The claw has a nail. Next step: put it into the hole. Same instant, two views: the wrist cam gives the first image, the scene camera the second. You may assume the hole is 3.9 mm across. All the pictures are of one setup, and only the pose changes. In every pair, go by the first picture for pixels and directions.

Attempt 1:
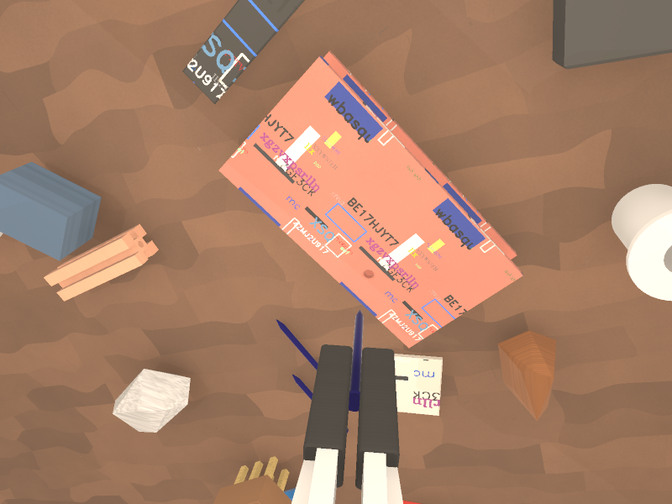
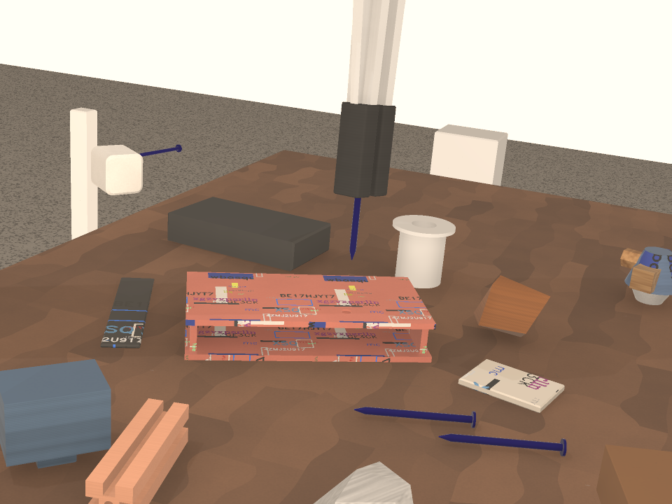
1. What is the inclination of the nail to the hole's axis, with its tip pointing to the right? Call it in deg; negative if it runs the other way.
-5
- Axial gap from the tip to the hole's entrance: 25 mm

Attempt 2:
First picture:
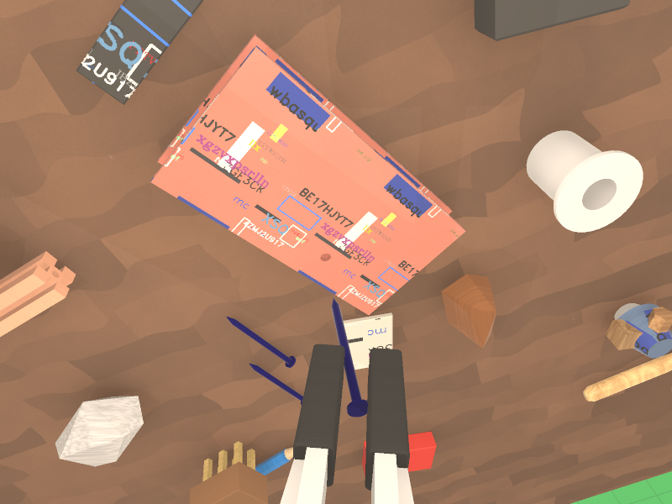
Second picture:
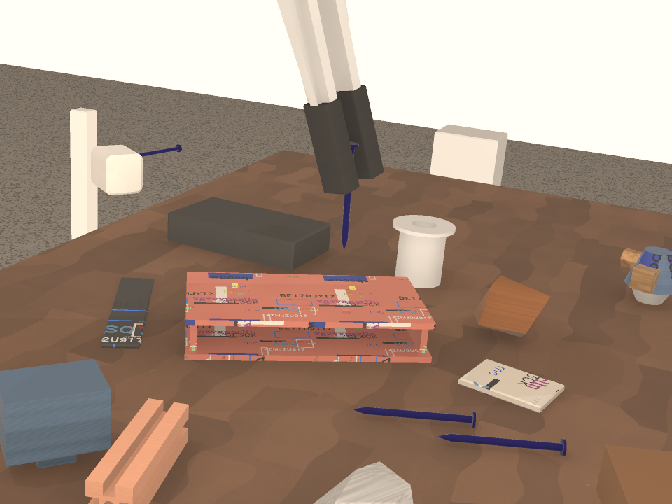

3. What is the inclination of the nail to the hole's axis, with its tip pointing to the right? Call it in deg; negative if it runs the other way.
0

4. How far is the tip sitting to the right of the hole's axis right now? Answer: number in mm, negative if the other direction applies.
-1
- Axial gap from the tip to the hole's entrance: 29 mm
